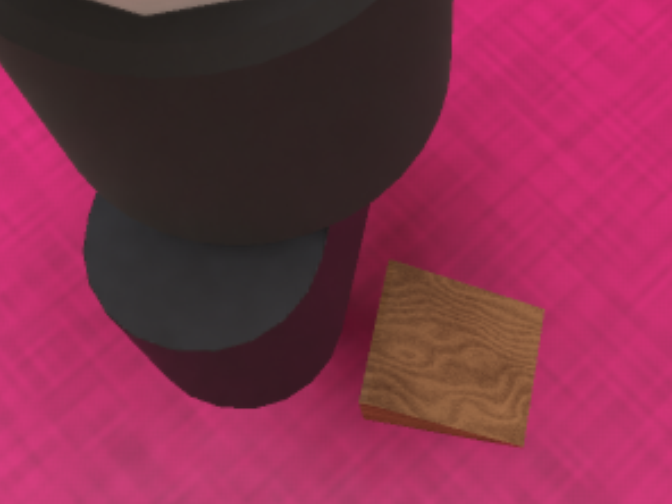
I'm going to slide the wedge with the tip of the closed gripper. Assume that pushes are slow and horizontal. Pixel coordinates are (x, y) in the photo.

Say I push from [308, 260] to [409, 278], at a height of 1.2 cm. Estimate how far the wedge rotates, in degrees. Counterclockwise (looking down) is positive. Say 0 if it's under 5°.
-16

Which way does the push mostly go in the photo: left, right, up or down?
right
